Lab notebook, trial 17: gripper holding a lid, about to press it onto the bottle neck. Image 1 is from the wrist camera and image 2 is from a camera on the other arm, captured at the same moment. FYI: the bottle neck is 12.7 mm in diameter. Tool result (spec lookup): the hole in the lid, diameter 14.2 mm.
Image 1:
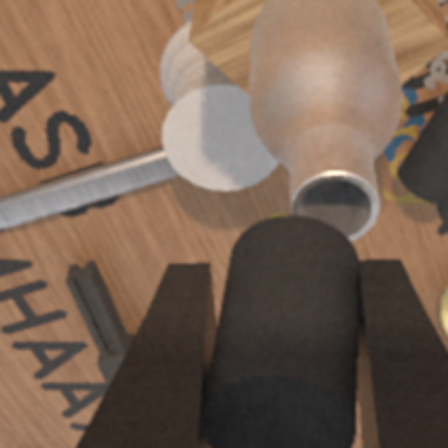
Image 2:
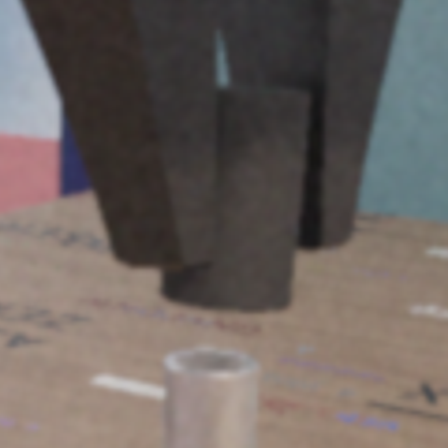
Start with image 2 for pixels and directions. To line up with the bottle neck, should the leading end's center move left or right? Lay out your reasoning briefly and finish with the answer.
Leading end at x=224, y=301, bottle neck at x=211, y=361
Gap along the axis ≈ 6.8 mm
Pushed straight on, it lands at x=223, y=347
Its miss has a component of 11.2 px right
Scale that way ≈ 7.33 px/mm
Offset = 11.2 / 7.33 = 1.5 mm
=> Left
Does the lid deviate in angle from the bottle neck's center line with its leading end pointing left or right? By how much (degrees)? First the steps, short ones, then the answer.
Leading end at x=224, y=301
20 mm back along its center line: x=236, y=158
If it were straight, that would be at x=229, y=159
The difference has a component of 6.6 px right
At about 7.38 px/mm, that's 6.6 / 7.38 = 0.9 mm
Its tail end leans asin(0.9 / 20) = 3° that way, so its leading end points left
=> 3° left
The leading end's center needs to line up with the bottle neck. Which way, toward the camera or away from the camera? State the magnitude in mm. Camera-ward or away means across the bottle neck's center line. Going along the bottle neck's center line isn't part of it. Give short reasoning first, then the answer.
Image 2: leading end at x=224, y=301, bottle neck at x=211, y=361
Image 1: leading end at x=294, y=265, bottle neck at x=335, y=210
Let g be the gap along the axis, d the offset away from image 2's camera, and s the offset to the right in image 2
s ≈ 1.5 mm
In image 2 it looks 8.5 mm out along the axis: 0.96 g + 0.27 d = 8.5
In image 1 it looks -6.3 mm across the axis (right is positive): -0.72 d - 0.7 s = -6.3
Solving: g = 6.8 mm, d = 7.3 mm
=> 7.3 mm toward
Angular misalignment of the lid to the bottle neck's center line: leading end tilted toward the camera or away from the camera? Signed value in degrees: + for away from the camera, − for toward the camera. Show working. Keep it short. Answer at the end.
If it were straight, the lid would be seen about 76° from end-on
It's seen about 81° from end-on
Its tail end leans 81 - 76 = 5° away from the camera, so its leading end points toward the camera
=> -5
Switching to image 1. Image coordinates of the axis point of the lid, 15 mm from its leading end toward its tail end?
x=287, y=341
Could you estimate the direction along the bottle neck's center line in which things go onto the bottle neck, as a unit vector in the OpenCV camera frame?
[0.00, -0.62, 0.79]
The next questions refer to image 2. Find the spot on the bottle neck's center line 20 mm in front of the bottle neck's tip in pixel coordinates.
x=216, y=218
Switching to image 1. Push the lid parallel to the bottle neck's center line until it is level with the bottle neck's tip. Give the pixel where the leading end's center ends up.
x=293, y=236
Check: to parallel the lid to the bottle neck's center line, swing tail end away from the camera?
No
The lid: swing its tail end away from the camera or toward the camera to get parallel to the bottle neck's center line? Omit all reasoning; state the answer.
Toward
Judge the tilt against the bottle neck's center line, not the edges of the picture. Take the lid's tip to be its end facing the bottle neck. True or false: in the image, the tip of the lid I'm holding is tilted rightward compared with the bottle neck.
True
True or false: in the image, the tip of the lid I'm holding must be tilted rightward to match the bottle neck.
False
